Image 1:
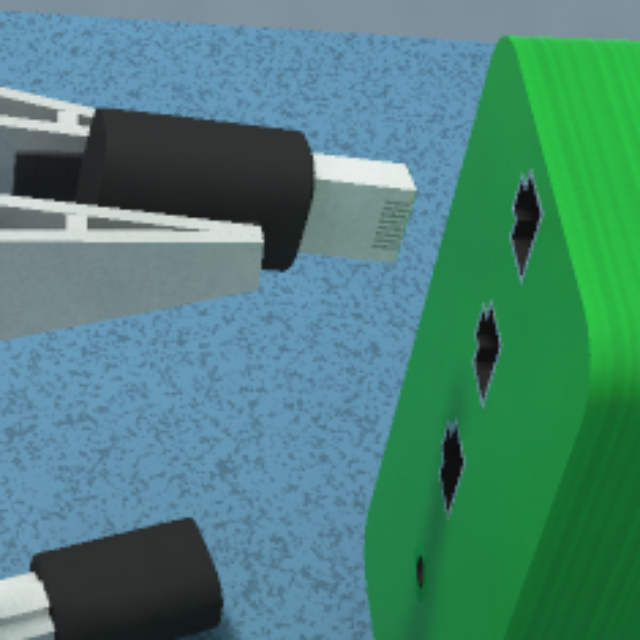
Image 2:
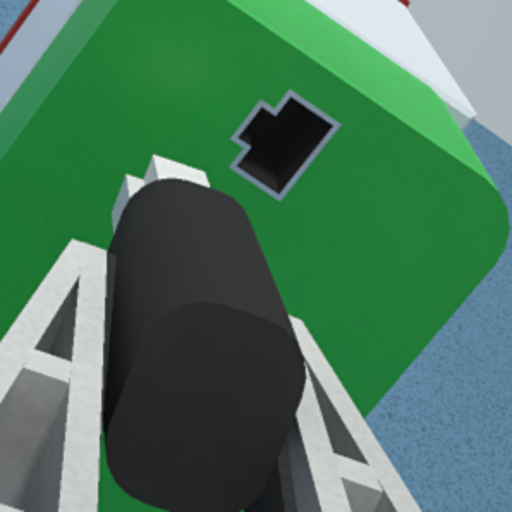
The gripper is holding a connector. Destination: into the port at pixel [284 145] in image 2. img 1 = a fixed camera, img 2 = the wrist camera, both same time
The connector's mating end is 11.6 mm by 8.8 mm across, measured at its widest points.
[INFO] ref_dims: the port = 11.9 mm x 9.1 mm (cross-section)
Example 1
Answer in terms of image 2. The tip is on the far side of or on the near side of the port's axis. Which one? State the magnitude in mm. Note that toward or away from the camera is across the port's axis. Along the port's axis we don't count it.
0 mm
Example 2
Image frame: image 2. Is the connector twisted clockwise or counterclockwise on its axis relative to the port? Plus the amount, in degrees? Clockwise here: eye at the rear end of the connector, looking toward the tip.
15° counterclockwise
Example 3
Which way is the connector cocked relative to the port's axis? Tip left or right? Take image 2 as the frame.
left
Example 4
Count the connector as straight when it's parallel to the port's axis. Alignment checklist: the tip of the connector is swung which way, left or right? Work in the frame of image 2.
left
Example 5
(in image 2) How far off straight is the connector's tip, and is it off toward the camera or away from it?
5°, away from the camera
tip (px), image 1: (401, 213)
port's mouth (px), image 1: (526, 226)
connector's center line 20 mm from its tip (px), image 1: (259, 197)
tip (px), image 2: (161, 207)
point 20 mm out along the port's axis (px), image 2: (302, 222)
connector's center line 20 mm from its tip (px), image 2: (178, 283)
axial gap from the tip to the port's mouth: 13 mm
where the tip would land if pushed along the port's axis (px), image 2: (162, 159)
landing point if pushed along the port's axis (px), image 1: (493, 216)
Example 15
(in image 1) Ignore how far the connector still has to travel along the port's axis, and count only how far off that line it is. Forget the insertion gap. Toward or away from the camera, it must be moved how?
Toward the camera
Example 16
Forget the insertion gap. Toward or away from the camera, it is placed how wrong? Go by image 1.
Too far away from the camera
